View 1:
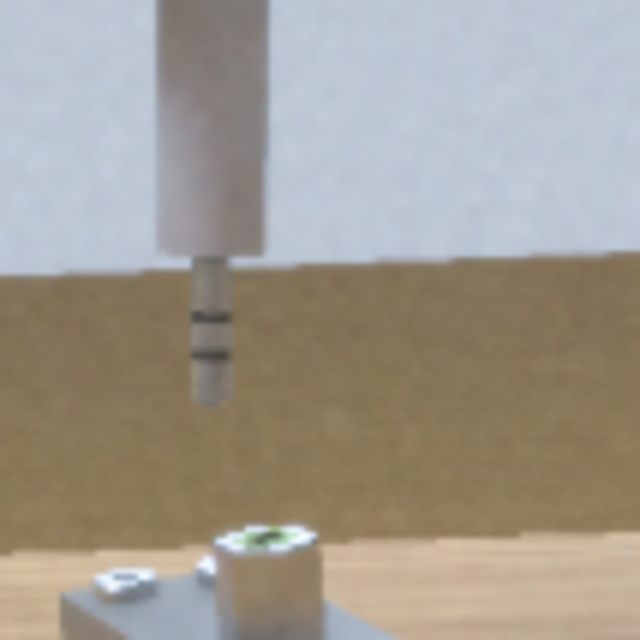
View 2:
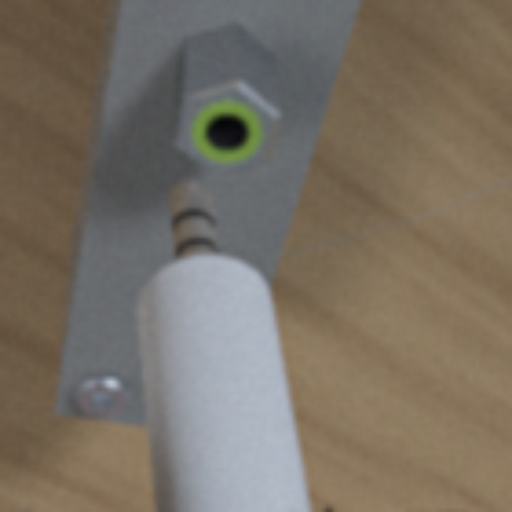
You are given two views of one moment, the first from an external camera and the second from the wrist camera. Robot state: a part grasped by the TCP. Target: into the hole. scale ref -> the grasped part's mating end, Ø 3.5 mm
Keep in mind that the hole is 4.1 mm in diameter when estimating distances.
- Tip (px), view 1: [210, 405]
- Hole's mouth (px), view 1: [266, 538]
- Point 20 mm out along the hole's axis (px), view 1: [252, 324]
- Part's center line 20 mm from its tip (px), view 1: [211, 186]
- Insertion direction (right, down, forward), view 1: [0.04, 0.97, 0.24]
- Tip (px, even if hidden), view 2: [189, 194]
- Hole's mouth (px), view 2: [227, 132]
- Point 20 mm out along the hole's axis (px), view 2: [232, 277]
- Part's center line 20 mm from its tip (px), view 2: [212, 364]
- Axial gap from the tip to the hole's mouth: 12.7 mm
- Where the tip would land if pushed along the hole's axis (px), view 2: [188, 106]
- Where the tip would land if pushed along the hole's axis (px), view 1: [219, 540]

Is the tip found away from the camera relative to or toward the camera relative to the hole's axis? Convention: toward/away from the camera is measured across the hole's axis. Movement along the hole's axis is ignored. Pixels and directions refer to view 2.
Toward

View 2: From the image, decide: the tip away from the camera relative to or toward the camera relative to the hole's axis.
Toward

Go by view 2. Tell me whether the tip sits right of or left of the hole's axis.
Left

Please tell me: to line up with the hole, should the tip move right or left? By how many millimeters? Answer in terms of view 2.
Right, 3.4 mm

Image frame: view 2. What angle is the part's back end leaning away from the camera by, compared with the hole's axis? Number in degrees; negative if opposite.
0

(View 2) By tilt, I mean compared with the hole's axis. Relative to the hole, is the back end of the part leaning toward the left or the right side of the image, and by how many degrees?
Toward the right side, 5 degrees

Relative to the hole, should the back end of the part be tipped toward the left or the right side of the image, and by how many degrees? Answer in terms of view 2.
Toward the left side, 5 degrees

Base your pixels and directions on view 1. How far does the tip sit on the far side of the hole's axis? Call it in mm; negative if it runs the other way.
+0.5
